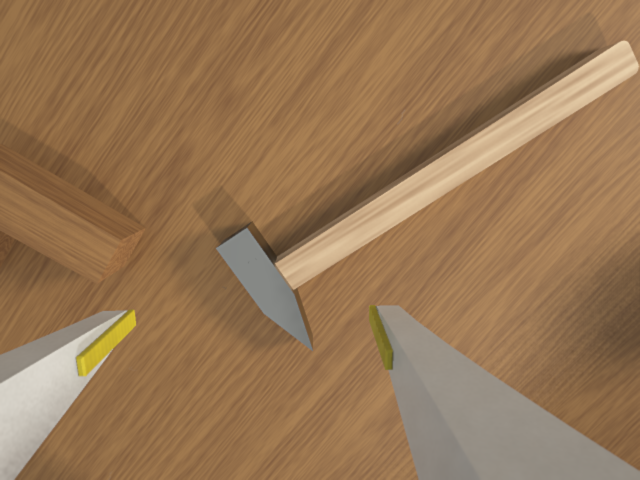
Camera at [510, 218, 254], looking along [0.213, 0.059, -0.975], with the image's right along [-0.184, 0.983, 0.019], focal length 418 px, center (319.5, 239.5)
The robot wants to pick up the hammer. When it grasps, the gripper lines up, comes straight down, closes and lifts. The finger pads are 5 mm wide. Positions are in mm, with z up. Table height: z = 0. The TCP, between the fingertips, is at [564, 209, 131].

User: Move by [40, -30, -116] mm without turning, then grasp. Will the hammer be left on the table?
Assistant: Yes.

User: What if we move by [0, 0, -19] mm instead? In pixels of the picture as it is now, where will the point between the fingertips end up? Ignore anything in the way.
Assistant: [260, 293]

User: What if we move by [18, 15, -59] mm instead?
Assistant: [297, 305]
